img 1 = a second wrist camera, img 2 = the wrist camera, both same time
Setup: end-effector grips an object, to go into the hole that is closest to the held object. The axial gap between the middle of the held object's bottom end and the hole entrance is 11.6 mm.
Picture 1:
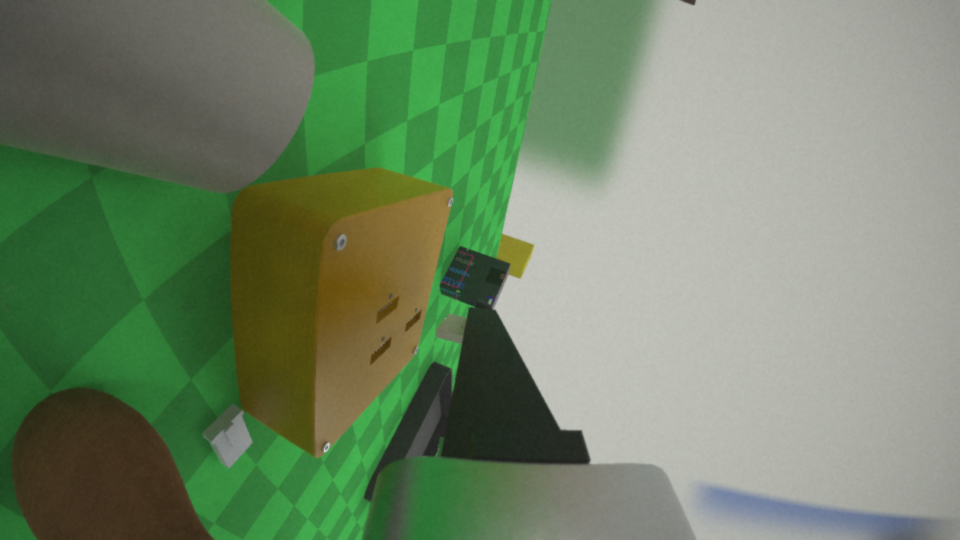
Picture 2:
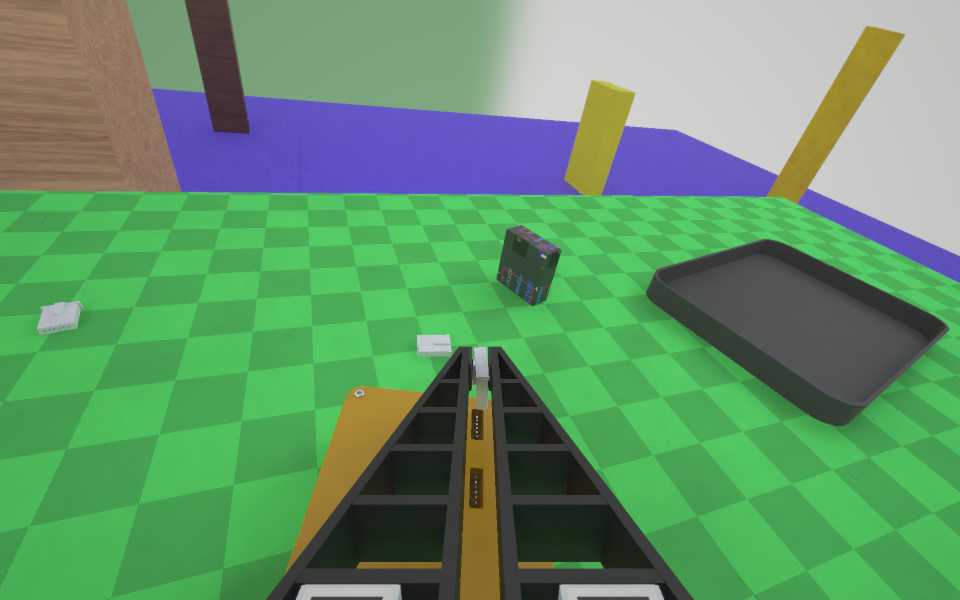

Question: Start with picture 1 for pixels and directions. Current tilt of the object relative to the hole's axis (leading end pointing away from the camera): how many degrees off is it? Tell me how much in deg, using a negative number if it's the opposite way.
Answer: 5
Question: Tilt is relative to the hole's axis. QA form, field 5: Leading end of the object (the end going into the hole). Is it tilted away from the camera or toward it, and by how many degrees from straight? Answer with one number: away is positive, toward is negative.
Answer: 5°
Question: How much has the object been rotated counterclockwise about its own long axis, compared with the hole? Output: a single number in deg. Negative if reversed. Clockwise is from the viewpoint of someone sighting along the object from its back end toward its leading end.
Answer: 4
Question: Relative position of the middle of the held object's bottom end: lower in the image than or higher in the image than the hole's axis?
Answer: higher
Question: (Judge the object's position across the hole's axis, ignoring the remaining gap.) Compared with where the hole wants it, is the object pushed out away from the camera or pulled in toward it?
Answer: Pushed out
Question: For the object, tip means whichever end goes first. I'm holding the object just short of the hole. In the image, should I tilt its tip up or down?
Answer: Up
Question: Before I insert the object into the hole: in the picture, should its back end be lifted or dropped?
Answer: Dropped
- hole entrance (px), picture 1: (413, 320)
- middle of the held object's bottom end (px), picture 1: (442, 325)
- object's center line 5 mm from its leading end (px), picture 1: (453, 327)
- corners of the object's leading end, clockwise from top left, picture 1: (449, 312), (448, 321), (435, 337), (436, 328)
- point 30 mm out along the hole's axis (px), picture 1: (477, 346)
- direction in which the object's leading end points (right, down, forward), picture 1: [-0.95, -0.20, 0.24]
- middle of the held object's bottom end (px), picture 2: (481, 395)
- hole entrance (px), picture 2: (477, 424)
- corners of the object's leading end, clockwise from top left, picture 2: (475, 382), (485, 382), (487, 409), (476, 410)
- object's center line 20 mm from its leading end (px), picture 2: (481, 361)
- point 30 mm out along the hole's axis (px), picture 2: (488, 375)
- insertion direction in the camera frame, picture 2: [-0.15, 0.80, 0.59]
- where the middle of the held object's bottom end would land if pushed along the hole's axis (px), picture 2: (477, 413)
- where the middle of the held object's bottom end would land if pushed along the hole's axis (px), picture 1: (419, 315)
